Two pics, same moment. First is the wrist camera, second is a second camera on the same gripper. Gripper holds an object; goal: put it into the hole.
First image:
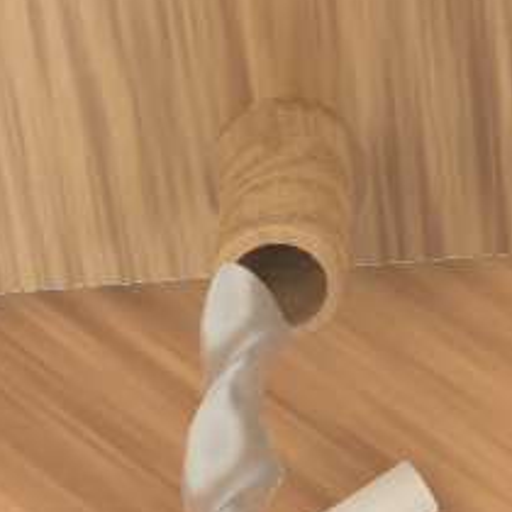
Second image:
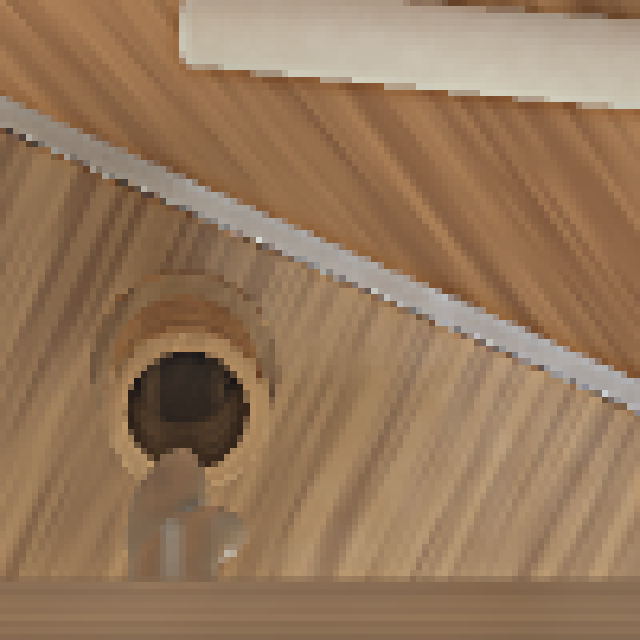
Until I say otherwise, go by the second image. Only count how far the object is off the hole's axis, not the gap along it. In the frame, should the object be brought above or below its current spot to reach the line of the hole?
Above
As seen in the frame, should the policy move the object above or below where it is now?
Above
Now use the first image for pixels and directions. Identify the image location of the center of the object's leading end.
(249, 296)
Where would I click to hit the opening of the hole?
(278, 286)
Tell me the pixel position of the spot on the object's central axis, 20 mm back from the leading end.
(239, 412)
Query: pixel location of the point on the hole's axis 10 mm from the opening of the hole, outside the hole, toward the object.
(274, 339)
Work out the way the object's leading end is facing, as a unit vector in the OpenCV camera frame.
[0.06, -0.48, 0.87]
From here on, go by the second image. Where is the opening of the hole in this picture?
(187, 411)
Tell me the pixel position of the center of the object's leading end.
(184, 502)
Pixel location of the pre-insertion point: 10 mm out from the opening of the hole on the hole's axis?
(189, 434)
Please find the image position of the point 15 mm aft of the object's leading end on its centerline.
(186, 550)
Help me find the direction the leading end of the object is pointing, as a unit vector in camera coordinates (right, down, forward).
[0.00, -0.17, 0.99]
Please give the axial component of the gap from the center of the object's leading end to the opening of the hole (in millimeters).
10.0
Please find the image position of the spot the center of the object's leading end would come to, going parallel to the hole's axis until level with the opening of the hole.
(182, 475)
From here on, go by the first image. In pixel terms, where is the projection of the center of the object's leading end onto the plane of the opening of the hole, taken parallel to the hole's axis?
(254, 245)
